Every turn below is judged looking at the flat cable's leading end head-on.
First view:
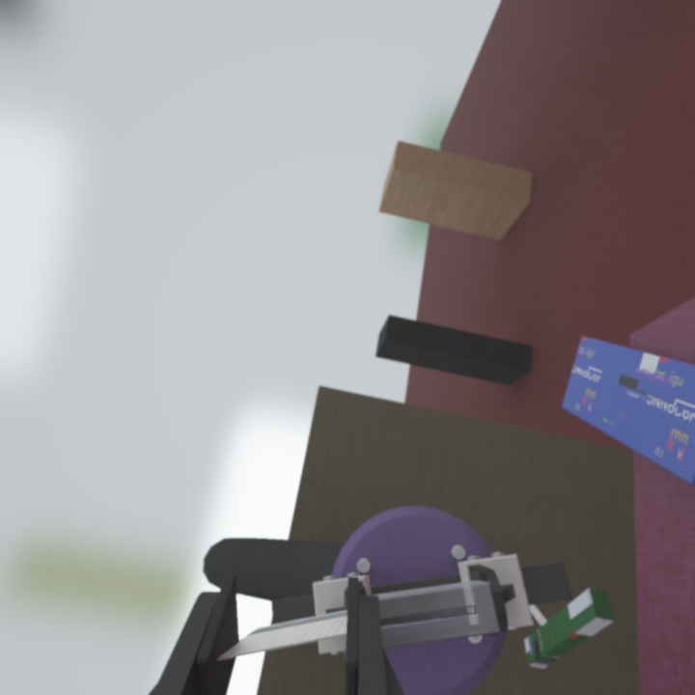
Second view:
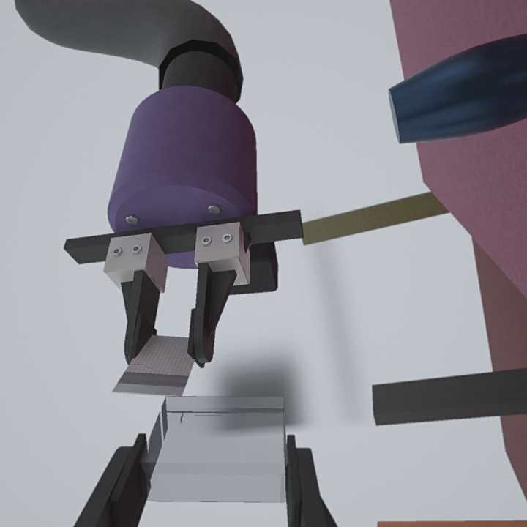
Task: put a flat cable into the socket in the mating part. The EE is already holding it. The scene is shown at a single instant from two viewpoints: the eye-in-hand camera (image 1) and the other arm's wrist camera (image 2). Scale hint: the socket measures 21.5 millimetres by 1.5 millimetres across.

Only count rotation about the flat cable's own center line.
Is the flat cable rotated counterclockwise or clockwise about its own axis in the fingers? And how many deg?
12° clockwise
